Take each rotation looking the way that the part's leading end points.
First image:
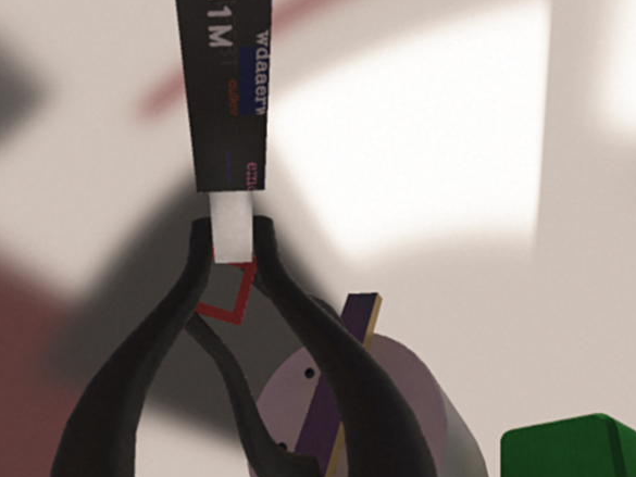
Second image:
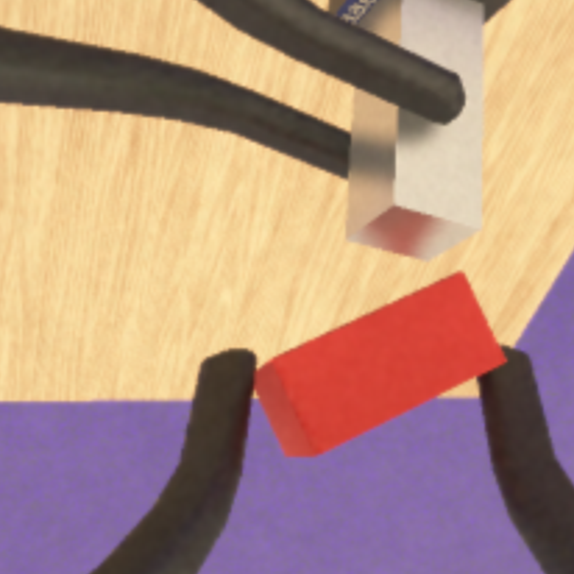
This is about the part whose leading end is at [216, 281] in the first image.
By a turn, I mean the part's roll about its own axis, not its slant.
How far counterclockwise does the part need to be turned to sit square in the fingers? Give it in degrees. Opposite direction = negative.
14
